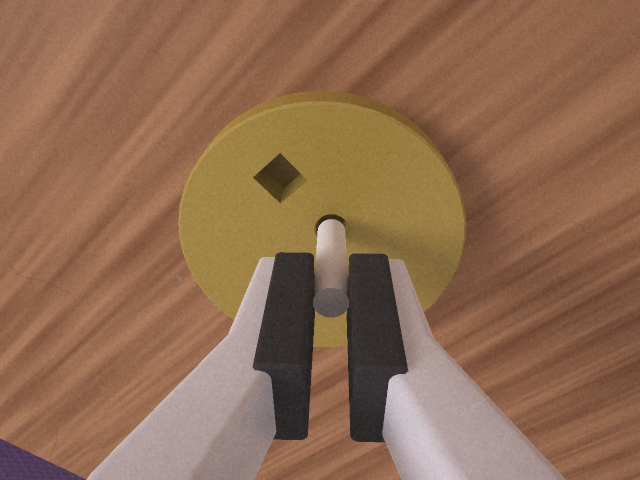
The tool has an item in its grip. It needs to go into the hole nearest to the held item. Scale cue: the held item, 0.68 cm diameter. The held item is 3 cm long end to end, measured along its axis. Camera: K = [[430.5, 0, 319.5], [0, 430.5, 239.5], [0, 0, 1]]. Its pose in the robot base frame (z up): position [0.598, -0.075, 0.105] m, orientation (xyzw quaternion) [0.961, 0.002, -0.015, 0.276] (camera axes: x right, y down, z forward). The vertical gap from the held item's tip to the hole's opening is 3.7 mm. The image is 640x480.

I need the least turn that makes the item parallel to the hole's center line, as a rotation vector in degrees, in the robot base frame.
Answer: [4, 0, 0]
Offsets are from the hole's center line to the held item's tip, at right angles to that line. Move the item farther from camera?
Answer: Yes
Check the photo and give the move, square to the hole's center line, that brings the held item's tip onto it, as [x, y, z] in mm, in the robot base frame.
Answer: [0.1, -1.5, 0.0]
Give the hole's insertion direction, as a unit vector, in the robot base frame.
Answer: [0.00, 0.00, -1.00]
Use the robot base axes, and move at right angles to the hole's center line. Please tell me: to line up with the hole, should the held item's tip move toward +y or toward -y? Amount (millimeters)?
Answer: 1.5 mm -y
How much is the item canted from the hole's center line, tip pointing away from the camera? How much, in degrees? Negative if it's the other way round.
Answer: 4.4
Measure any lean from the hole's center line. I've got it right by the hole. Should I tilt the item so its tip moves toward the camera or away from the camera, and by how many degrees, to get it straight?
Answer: Tip toward the camera, 4.4°
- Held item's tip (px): (331, 231)
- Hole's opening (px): (331, 229)
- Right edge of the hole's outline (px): (347, 229)
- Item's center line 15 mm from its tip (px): (331, 262)
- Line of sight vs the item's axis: 26.5°
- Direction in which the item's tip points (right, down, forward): [0.03, -0.46, 0.89]
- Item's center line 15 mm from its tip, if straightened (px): (330, 267)
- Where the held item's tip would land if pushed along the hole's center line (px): (331, 224)
